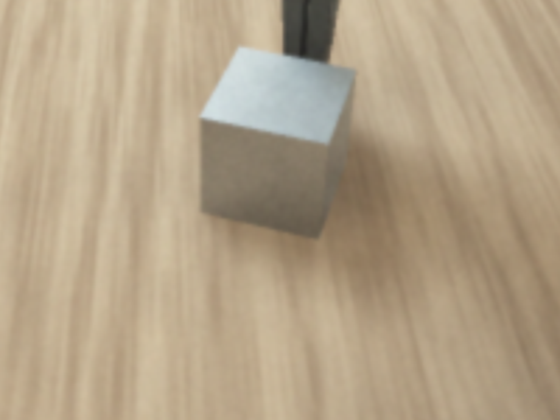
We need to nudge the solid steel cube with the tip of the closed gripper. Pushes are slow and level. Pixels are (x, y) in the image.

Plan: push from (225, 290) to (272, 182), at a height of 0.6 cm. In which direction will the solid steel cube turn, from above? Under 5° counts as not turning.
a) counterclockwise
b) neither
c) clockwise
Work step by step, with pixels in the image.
In the image, it goes mostly up.
The center of mass is at (278, 141). Projected to the push's height, it's at (276, 171).
The push's line passes through the center of mass.
Pushing up, through the center of mass, slides it with almost no turn.
Answer: b
